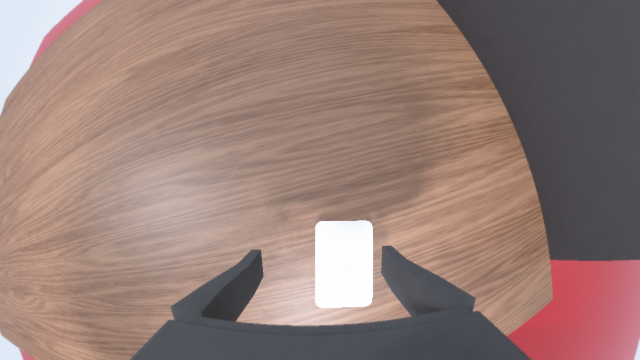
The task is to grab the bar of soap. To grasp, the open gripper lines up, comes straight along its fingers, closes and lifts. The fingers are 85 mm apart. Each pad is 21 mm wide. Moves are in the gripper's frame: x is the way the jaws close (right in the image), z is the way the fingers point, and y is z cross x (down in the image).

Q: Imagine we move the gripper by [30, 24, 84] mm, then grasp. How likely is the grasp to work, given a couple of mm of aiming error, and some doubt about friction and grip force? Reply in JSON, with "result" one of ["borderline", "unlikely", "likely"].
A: {"result": "likely"}
